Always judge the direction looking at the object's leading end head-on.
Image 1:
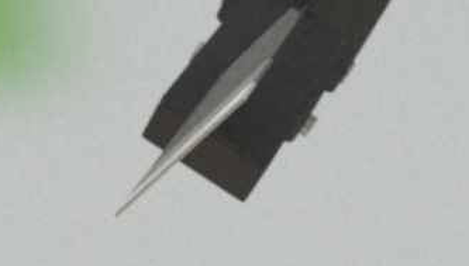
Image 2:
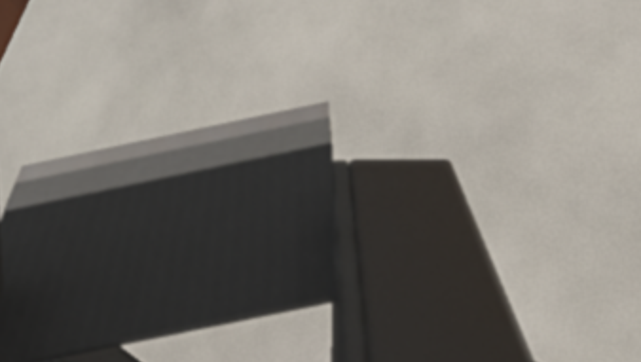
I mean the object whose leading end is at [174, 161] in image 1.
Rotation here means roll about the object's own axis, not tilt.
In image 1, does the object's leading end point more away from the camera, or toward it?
toward
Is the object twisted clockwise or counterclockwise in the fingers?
clockwise
